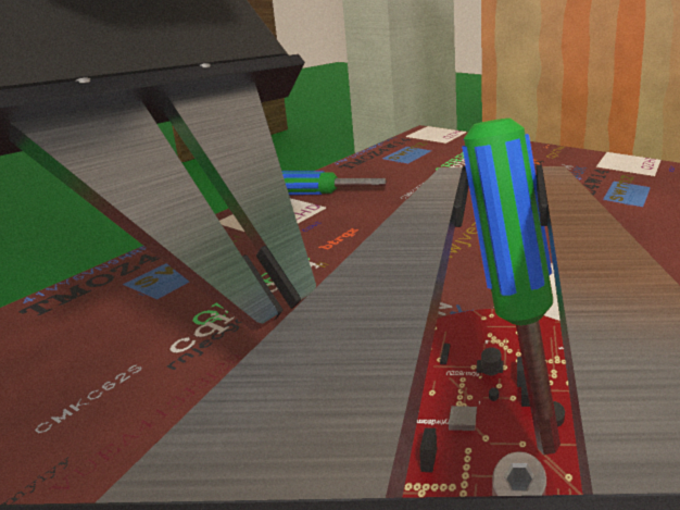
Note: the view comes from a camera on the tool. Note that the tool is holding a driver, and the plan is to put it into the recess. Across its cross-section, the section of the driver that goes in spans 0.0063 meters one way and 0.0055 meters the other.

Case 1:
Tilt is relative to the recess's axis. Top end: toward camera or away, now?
away

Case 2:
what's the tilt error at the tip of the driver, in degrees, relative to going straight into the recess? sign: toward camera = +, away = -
+11°

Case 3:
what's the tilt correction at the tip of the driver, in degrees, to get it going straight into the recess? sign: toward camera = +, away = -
-11°

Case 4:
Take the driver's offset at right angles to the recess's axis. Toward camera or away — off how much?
4.9 mm away from the camera.

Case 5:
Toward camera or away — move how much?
4.9 mm toward the camera.

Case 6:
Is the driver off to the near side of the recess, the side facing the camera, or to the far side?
far

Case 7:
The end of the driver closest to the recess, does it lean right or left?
It leans right.

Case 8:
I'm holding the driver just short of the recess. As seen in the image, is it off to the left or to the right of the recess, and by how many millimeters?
To the right, 7.8 mm
